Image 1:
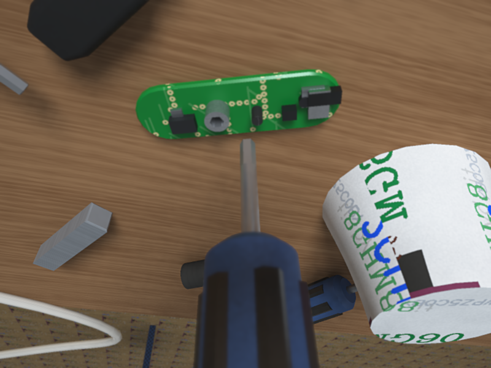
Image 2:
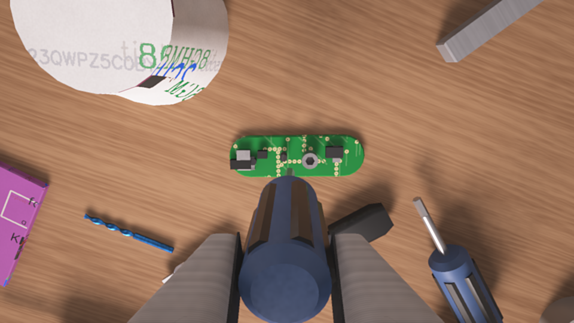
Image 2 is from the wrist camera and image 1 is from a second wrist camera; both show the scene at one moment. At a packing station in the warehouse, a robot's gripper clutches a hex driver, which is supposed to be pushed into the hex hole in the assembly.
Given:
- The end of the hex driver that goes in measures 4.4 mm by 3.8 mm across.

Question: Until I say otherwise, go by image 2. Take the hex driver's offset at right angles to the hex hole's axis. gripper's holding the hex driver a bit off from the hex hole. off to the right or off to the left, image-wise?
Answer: to the left
